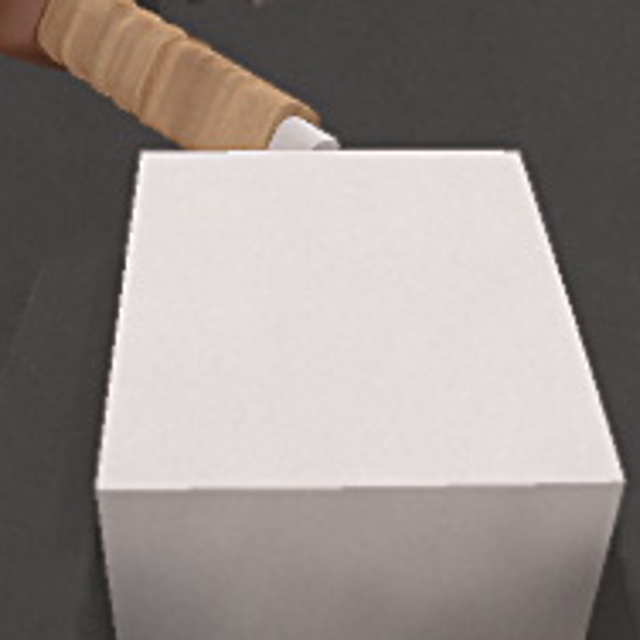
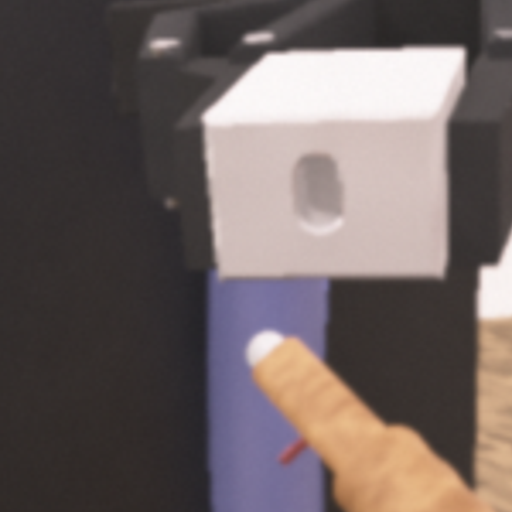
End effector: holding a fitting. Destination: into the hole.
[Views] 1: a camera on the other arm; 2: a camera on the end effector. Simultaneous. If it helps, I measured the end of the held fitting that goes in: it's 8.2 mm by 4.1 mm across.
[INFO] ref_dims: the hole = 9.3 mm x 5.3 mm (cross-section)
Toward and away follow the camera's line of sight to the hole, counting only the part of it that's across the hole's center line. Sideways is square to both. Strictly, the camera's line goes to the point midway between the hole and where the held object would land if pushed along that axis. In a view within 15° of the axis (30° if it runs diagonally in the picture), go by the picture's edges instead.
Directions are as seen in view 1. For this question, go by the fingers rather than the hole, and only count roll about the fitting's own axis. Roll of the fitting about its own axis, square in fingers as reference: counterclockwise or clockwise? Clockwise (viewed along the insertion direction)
counterclockwise

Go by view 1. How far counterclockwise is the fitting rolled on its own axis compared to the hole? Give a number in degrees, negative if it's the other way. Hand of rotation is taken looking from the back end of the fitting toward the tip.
30

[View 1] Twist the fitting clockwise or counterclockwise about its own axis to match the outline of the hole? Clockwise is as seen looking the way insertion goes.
clockwise

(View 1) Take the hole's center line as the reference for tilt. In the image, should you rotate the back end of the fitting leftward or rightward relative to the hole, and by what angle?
Rightward, 33°

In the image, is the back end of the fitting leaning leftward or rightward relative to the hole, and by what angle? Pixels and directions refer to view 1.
Leftward, 33°

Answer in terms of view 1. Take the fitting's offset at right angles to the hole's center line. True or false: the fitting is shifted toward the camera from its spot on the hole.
False

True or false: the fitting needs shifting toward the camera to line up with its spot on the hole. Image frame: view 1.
True
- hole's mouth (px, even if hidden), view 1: [333, 256]
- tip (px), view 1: [315, 175]
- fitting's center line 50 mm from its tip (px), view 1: [87, 27]
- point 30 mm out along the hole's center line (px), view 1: [317, 84]
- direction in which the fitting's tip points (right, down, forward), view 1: [0.56, 0.50, -0.66]
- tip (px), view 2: [275, 362]
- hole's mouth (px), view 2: [318, 193]
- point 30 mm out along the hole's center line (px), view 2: [262, 288]
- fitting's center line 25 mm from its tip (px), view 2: [381, 474]
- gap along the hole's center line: 28 mm
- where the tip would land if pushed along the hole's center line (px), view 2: [323, 263]
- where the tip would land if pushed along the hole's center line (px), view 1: [329, 349]
